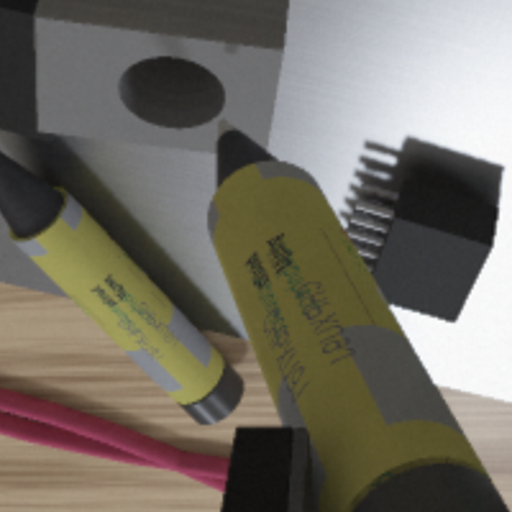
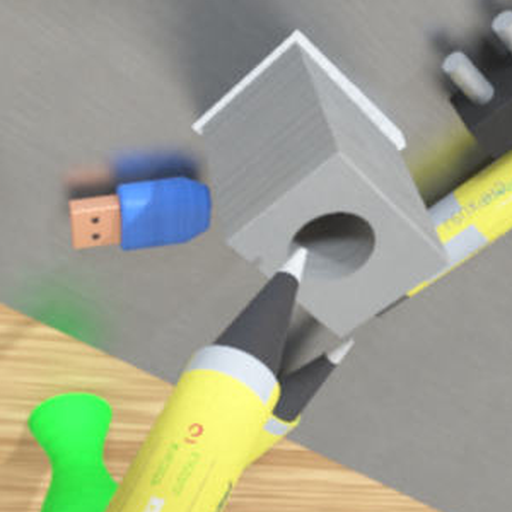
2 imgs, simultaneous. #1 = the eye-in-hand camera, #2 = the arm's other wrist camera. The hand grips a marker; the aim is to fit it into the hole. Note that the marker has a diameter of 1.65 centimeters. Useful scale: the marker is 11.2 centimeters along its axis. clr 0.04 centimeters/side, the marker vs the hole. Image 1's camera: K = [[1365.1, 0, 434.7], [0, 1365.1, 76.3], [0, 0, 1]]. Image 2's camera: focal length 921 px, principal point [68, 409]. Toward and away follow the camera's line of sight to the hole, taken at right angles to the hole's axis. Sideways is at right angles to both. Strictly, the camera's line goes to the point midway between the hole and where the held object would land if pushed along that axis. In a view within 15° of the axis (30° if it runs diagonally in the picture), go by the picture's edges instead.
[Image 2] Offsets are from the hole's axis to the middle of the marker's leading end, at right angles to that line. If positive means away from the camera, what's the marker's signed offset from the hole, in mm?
-7 mm
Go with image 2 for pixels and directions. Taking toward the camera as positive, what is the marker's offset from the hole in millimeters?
7 mm
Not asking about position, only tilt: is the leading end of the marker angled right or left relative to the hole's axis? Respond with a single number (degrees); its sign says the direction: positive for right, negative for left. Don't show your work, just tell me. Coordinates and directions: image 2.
+31
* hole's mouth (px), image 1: [172, 93]
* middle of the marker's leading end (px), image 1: [222, 124]
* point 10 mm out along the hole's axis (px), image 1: [163, 140]
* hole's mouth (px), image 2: [331, 248]
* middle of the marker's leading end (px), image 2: [302, 251]
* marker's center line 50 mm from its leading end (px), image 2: [194, 453]
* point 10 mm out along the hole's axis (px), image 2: [341, 279]
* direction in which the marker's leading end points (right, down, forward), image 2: [0.47, -0.75, 0.46]
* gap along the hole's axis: 7 mm
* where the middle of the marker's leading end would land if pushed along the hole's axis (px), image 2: [296, 230]
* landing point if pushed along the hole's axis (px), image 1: [227, 92]
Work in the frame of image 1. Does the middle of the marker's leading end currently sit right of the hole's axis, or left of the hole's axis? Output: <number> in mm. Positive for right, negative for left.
+9
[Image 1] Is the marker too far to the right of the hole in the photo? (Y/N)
Y
